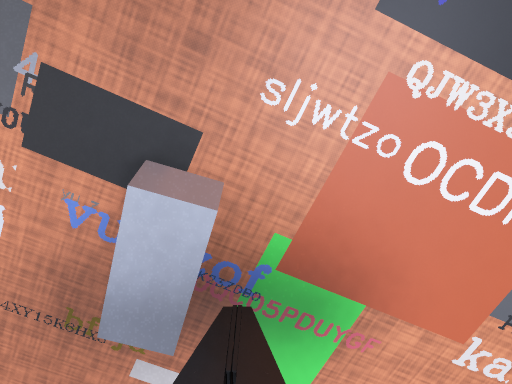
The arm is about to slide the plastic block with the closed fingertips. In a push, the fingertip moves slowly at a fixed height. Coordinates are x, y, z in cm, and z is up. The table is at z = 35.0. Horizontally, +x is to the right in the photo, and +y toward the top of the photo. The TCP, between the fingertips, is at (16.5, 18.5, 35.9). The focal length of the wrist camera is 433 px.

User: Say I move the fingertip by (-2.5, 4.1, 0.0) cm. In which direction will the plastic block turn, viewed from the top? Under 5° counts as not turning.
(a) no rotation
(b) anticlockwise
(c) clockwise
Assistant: b
